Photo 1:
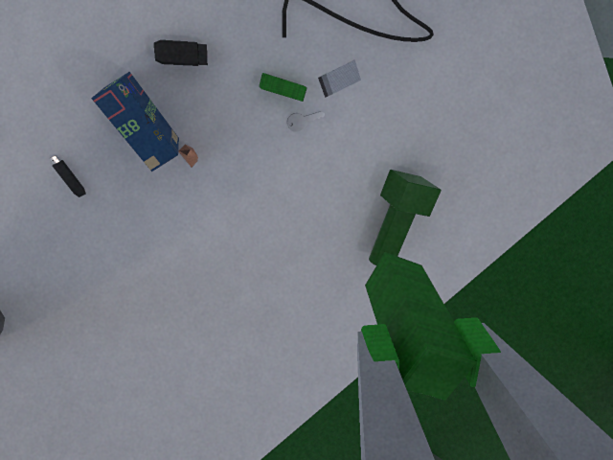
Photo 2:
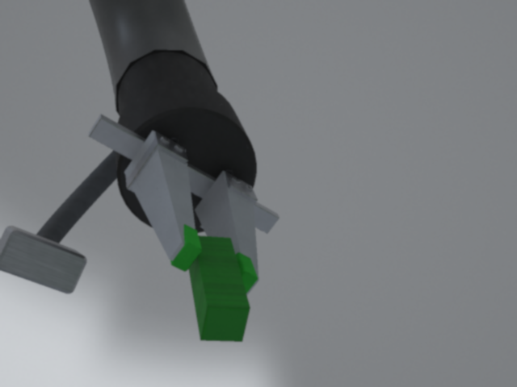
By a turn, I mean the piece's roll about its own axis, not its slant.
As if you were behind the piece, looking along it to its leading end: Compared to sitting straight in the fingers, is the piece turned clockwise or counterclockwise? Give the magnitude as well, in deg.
Clockwise, 26 deg
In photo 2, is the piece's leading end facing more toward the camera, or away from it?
Toward
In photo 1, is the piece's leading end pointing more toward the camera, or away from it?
Away
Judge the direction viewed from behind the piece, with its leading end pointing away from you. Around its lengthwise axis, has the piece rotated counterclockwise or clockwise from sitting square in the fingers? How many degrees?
Clockwise, 26 deg
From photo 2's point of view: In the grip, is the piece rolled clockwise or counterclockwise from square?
Counterclockwise
